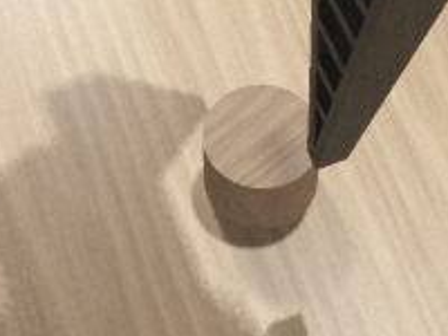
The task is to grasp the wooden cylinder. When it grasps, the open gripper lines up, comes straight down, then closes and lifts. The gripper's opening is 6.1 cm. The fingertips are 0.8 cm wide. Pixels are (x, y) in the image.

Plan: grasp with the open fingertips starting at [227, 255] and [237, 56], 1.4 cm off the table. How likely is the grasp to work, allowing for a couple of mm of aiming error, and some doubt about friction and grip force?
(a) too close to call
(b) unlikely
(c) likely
c
